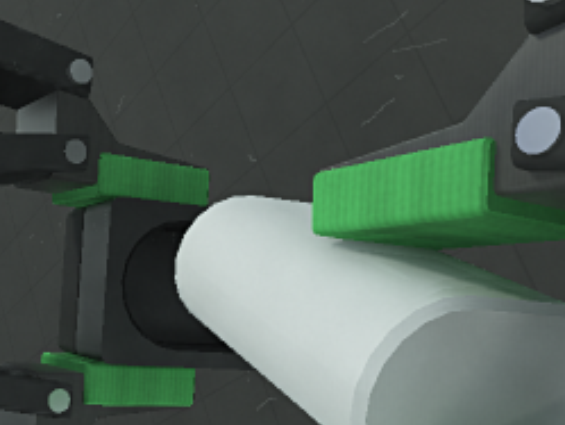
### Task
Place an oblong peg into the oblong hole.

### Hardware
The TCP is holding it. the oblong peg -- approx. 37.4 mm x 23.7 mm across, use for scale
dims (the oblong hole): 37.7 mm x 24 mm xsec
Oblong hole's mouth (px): (212, 288)
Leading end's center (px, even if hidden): (268, 264)
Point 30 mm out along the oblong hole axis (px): (298, 289)
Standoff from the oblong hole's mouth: 20.1 mm
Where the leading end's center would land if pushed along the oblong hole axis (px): (214, 266)
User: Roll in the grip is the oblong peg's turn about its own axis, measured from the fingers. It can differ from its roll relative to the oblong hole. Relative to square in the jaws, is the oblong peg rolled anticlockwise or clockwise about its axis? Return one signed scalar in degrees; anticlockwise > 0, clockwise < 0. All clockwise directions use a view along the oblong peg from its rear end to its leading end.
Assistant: 0
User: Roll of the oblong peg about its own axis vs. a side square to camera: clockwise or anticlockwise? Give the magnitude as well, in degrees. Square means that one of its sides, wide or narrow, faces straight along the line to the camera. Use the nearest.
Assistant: 21 deg anticlockwise
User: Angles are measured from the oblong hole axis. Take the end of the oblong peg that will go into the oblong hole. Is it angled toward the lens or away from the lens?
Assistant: Away from the lens
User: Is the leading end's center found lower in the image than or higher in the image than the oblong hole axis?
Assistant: Higher
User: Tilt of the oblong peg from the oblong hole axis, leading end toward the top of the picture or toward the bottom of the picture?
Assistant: Up
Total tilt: 18 deg
